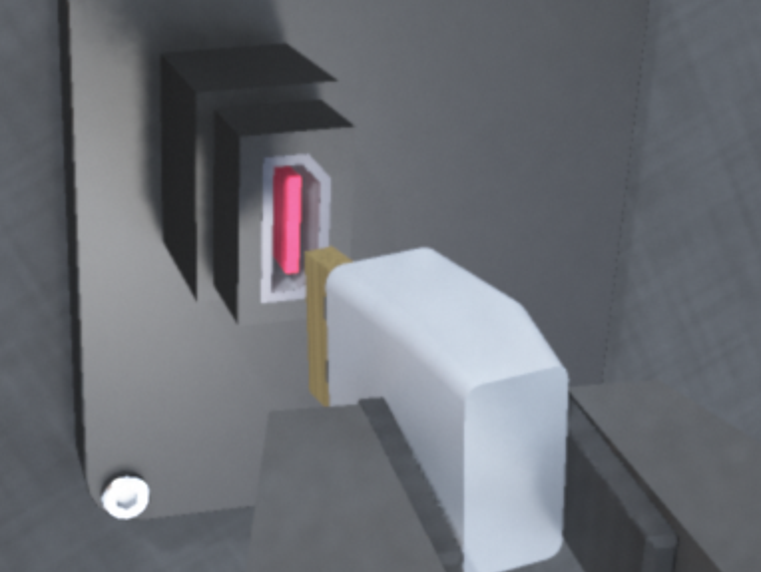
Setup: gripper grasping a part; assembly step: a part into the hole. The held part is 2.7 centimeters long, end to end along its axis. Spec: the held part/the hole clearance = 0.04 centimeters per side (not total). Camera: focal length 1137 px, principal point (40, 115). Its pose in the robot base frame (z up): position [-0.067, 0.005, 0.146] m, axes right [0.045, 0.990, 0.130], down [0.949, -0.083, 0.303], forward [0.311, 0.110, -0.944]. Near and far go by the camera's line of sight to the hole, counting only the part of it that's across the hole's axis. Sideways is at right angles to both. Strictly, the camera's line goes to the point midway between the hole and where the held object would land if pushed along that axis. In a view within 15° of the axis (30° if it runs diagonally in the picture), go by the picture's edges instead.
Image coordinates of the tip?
(328, 316)

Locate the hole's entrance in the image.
(295, 228)

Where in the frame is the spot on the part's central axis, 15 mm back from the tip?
(420, 395)

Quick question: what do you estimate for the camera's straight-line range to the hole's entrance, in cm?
12.6 cm

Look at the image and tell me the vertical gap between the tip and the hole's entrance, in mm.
19.4

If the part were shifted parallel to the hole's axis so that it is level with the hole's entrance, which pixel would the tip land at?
(261, 232)

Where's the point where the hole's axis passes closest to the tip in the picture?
(368, 312)

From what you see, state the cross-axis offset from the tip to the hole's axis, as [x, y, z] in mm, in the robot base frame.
[0.0, 3.8, 0.0]

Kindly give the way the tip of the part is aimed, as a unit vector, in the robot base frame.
[0.04, -0.13, -0.99]

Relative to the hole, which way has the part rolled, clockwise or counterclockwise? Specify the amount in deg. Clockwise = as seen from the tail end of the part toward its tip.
3° counterclockwise

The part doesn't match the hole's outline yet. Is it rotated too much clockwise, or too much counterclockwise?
It's rotated too much counterclockwise.

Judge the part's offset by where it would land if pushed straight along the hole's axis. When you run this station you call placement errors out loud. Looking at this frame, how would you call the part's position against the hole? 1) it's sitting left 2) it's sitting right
1

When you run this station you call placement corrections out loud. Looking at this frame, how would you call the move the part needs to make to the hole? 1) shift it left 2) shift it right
2

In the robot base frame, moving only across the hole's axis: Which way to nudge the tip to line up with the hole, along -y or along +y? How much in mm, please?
3.8 mm +y

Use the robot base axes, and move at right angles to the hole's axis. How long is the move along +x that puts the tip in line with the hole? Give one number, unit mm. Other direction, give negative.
0.0

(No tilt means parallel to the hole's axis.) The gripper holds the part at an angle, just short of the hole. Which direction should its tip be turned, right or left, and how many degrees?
Right, 7 degrees

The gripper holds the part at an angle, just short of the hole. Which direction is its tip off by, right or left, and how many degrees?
Left, 7 degrees

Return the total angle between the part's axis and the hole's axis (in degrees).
8
